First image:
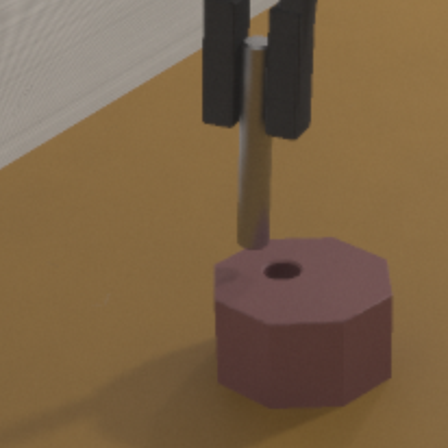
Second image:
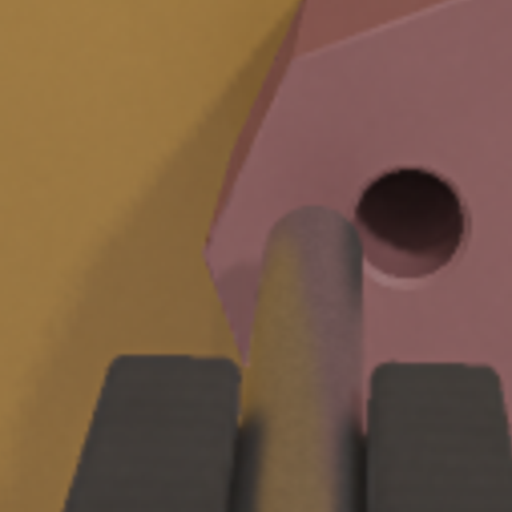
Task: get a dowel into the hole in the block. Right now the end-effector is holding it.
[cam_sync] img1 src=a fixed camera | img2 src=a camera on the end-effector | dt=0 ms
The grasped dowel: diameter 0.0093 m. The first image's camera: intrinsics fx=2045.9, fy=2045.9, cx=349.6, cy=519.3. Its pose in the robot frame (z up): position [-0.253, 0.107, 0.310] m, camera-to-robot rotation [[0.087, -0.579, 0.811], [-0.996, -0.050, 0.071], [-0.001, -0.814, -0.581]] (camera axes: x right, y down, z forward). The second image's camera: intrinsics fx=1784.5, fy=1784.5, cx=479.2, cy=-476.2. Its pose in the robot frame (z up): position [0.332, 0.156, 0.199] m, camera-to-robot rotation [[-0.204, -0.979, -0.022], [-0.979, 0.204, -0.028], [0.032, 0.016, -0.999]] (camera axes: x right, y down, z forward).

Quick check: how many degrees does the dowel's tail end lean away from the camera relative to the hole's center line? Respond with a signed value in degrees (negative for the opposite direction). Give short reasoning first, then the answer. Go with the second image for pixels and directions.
If it were straight, the dowel would be seen about 23° from end-on
It's seen about 20° from end-on
Its tail end leans 23 - 20 = 3° closer to the camera, so its leading end points farther from the camera
Answer: -3
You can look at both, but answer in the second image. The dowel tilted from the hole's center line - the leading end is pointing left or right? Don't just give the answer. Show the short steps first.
Leading end at (313, 253)
30 mm back along its center line: (304, 398)
If it were straight, that would be at (288, 421)
The difference has a component of 13.5 px right
At about 13.19 px/mm, that's 13.5 / 13.19 = 1.0 mm
Its tail end leans asin(1.0 / 30) = 2° that way, so its leading end points left
Answer: left
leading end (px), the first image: (252, 244)
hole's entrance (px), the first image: (282, 269)
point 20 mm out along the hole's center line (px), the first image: (280, 206)
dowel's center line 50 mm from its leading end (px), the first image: (257, 77)
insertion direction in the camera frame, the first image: [0.00, 0.81, 0.58]
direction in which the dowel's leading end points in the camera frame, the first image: [-0.05, 0.84, 0.55]
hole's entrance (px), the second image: (408, 227)
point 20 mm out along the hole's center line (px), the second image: (406, 323)
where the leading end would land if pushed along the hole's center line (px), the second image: (317, 224)
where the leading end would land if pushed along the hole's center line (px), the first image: (253, 264)
